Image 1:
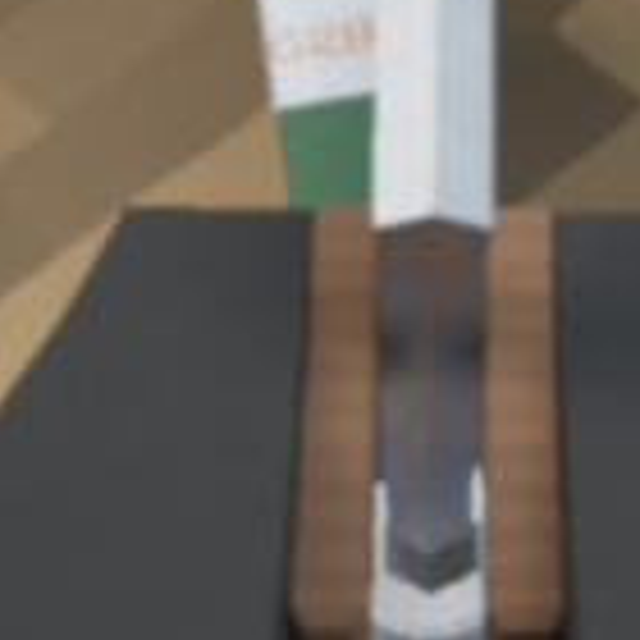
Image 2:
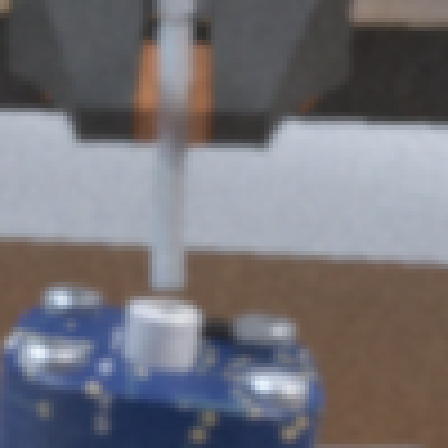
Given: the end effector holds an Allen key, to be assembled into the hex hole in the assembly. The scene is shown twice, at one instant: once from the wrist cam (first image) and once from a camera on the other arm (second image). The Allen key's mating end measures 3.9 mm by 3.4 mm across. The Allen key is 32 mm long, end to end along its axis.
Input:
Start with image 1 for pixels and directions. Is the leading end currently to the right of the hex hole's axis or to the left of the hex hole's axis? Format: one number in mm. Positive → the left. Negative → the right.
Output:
-0.2
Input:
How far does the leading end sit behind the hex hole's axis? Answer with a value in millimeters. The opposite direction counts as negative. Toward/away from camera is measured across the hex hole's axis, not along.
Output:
0.5
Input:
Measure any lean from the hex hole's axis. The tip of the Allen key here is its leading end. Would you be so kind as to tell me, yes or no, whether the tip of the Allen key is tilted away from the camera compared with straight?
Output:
Yes
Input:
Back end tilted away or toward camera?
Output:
toward
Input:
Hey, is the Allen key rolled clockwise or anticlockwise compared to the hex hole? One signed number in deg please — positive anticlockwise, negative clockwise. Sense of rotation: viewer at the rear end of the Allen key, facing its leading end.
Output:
0
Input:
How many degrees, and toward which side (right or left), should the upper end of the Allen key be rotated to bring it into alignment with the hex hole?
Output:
4° to the left
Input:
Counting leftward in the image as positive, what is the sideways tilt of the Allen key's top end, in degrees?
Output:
-4°
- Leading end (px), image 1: (428, 510)
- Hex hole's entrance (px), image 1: (432, 546)
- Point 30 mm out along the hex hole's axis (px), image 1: (338, 138)
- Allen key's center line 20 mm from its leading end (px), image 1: (431, 315)
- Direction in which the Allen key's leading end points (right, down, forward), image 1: [0.01, 0.37, 0.93]
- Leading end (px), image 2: (167, 288)
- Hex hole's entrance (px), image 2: (165, 308)
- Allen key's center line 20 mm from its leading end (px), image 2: (173, 103)
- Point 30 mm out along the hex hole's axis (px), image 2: (202, 35)
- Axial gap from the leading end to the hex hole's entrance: 2.3 mm
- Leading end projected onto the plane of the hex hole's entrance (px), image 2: (164, 309)
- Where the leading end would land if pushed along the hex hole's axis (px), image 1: (434, 534)
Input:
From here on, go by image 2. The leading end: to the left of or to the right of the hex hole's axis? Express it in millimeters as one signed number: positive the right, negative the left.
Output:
-0.1
